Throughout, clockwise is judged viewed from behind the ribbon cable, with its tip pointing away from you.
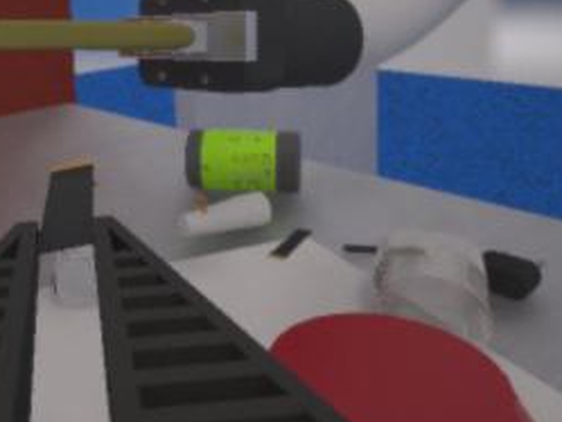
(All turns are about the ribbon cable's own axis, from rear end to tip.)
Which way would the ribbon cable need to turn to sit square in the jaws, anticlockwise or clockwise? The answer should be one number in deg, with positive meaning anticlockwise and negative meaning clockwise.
-8
